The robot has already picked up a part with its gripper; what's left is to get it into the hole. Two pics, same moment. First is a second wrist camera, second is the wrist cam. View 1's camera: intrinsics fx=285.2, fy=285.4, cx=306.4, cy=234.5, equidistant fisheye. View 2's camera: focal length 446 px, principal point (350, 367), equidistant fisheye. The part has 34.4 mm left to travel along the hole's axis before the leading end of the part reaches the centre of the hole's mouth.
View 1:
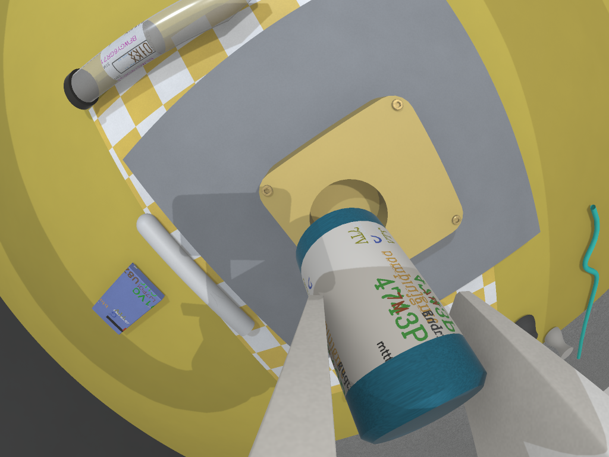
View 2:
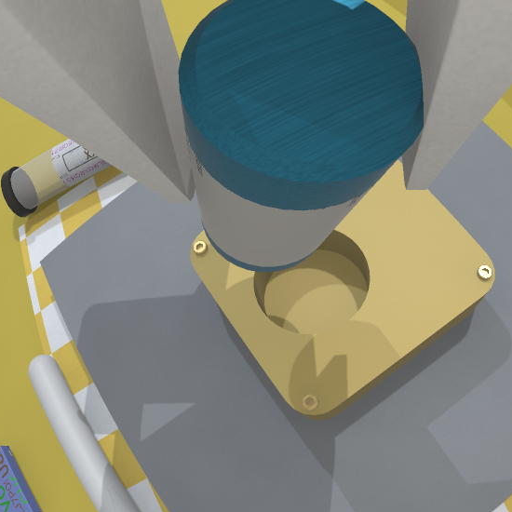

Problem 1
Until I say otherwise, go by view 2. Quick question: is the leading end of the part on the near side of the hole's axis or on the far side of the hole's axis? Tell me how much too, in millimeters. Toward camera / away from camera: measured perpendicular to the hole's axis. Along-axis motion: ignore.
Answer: far side, 6.0 mm
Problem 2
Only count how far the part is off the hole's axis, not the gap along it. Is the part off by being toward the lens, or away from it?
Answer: Away from the lens, 6.0 mm.
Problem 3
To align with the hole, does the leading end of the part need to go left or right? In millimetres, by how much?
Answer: right, 6.4 mm
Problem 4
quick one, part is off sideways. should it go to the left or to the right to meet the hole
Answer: to the right
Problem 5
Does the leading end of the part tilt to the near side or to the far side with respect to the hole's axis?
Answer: far side
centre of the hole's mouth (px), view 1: (349, 217)
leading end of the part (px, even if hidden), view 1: (339, 243)
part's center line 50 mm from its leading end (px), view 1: (409, 377)
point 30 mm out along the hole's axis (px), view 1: (359, 248)
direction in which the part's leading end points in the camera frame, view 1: [-0.26, -0.60, 0.76]
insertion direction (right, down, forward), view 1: [0.01, -0.42, 0.91]
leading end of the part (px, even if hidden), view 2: (265, 211)
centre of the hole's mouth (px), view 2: (311, 277)
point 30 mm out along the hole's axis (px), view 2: (299, 231)
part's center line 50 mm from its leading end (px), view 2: (297, 105)
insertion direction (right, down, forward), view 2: [0.01, 0.19, 0.98]
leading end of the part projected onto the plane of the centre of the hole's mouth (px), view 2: (286, 267)
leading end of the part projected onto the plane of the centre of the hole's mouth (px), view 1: (332, 209)
